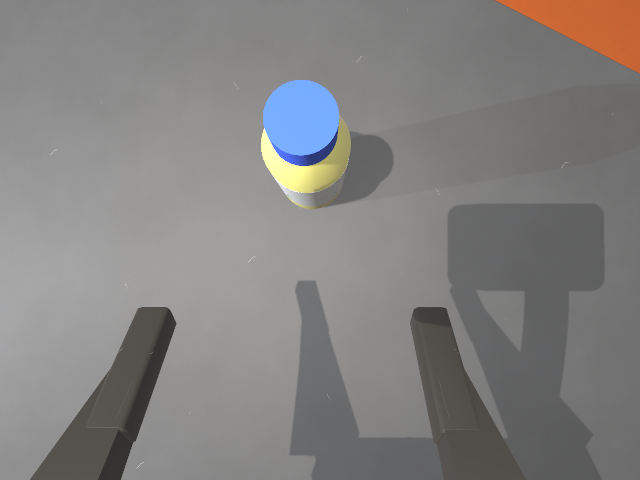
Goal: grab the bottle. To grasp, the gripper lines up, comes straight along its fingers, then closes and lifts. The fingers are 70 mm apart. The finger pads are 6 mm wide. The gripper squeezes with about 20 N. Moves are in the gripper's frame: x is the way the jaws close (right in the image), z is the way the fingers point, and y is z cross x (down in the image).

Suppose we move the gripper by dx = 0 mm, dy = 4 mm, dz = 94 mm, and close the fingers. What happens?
It's held firmly, and lifts cleanly.
